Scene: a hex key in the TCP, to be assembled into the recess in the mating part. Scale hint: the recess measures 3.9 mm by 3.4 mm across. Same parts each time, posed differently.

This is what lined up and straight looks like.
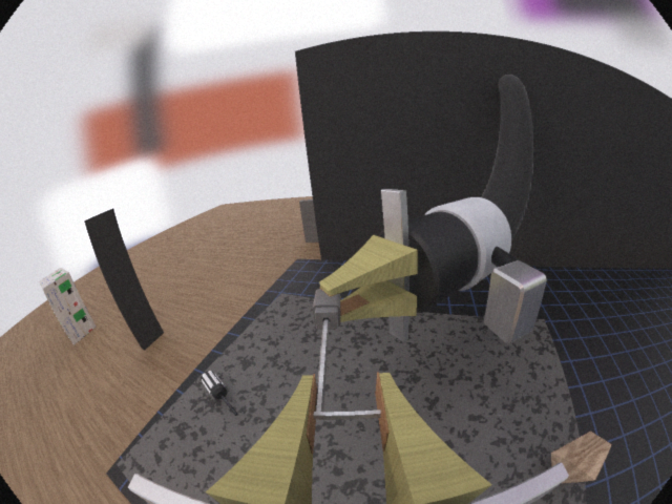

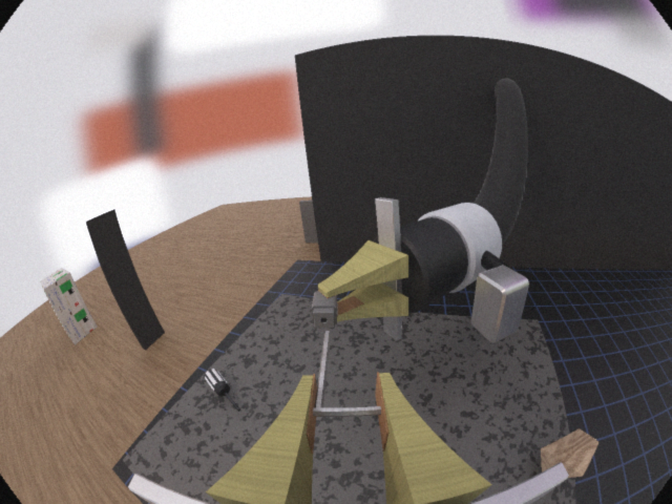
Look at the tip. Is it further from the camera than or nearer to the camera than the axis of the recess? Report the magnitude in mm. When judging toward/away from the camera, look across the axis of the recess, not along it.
0.4 mm nearer
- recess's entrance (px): (323, 320)
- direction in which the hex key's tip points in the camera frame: [0.02, -0.17, 0.99]
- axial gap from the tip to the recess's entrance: 12.0 mm

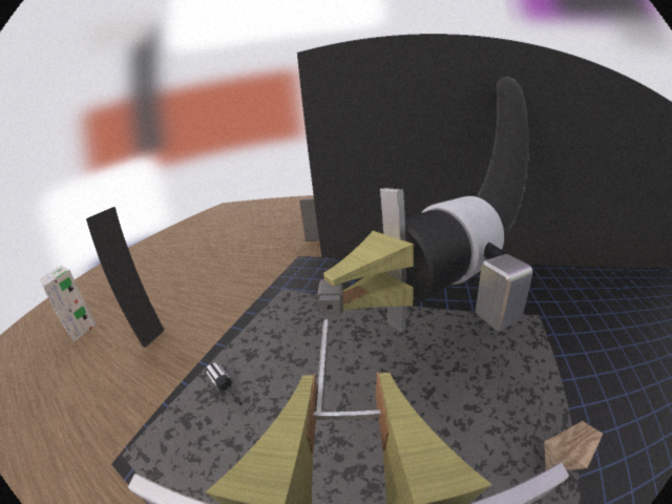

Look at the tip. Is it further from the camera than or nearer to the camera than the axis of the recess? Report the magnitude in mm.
0.4 mm nearer
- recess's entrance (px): (330, 307)
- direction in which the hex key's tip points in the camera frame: [0.01, -0.32, 0.95]
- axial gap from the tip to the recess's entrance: 14.7 mm

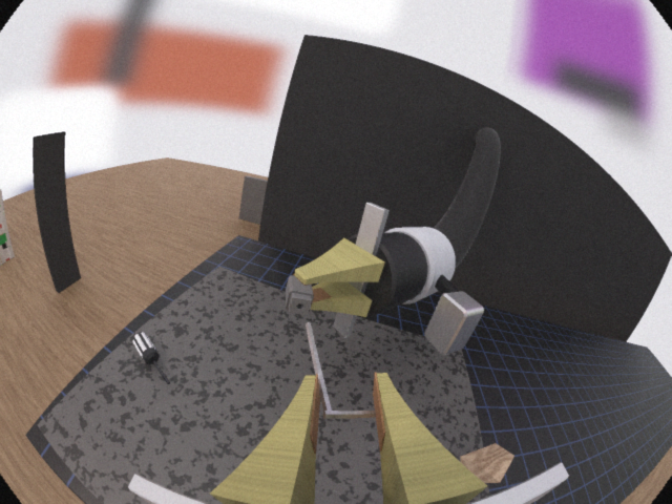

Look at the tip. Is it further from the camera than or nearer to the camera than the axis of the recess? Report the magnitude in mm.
1.2 mm further
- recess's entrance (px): (300, 306)
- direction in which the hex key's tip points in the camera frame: [-0.21, -0.28, 0.94]
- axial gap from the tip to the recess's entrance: 15.6 mm

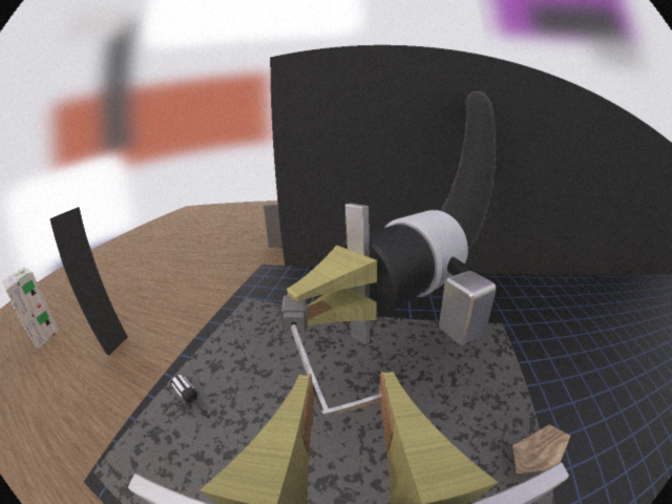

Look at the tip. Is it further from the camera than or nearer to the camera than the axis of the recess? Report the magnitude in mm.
6.3 mm nearer
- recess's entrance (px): (294, 324)
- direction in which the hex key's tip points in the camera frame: [-0.33, -0.26, 0.91]
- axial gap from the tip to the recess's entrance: 11.4 mm

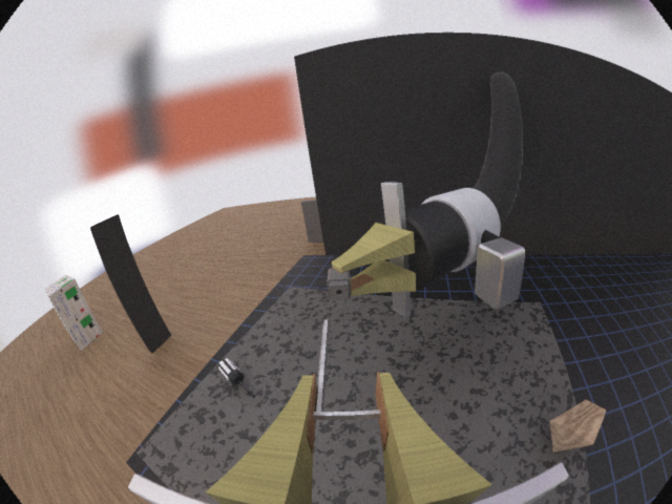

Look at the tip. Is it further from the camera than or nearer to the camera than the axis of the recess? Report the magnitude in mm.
2.5 mm further
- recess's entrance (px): (339, 292)
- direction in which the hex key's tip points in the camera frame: [0.01, -0.32, 0.95]
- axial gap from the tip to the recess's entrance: 29.0 mm
